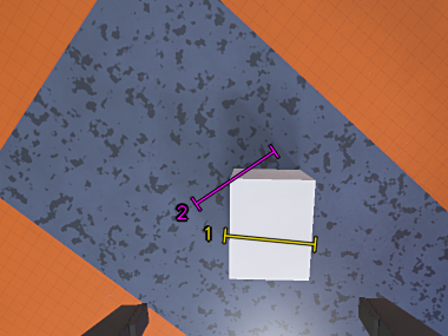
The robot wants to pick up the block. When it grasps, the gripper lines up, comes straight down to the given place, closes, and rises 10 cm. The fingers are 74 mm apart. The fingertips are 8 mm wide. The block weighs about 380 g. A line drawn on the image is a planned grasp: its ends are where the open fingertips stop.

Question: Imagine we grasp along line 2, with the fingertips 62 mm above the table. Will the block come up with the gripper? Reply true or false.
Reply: false
